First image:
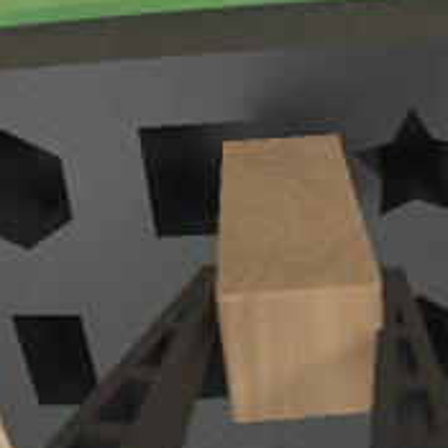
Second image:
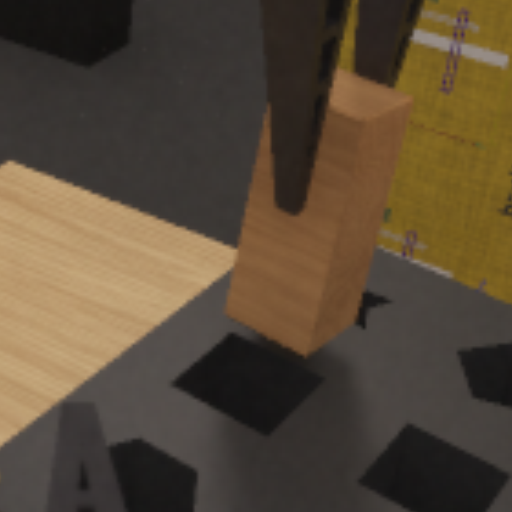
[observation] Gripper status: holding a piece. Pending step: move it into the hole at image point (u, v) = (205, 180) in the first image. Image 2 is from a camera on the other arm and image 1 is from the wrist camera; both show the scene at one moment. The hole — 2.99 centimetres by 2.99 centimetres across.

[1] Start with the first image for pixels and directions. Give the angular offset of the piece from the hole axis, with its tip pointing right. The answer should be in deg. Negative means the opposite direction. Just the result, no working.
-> -5
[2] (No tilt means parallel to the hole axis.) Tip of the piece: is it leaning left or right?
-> Left.
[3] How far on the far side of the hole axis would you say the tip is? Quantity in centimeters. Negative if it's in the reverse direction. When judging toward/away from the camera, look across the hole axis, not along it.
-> -0.68
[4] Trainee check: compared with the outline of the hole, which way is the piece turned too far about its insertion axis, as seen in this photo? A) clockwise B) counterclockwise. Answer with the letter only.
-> A
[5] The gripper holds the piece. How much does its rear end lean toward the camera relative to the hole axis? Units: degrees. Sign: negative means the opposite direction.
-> +2
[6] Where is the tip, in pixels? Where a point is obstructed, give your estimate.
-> (283, 188)
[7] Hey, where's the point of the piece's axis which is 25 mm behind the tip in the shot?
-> (289, 238)
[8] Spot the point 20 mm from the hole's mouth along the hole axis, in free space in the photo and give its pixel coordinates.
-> (193, 217)
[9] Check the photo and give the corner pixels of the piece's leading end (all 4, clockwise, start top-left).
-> (227, 143), (333, 136), (337, 231), (235, 238)
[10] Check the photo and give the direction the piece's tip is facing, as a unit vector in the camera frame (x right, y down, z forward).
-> [-0.18, -0.34, 0.92]
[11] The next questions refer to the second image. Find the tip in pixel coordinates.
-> (289, 320)
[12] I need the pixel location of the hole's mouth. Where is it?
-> (248, 381)
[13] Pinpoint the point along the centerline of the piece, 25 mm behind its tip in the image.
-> (308, 239)
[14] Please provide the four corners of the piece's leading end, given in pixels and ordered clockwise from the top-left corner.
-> (227, 316), (276, 286), (350, 324), (304, 357)
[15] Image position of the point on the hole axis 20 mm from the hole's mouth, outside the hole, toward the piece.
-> (258, 320)
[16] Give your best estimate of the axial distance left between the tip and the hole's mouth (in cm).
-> 0.88
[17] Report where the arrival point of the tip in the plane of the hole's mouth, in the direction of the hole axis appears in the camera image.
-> (285, 345)
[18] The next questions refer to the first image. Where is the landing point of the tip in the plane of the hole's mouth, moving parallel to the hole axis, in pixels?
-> (285, 173)
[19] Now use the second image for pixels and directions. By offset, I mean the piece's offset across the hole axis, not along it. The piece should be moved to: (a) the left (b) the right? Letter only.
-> a
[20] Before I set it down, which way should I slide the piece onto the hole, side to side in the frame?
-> Left
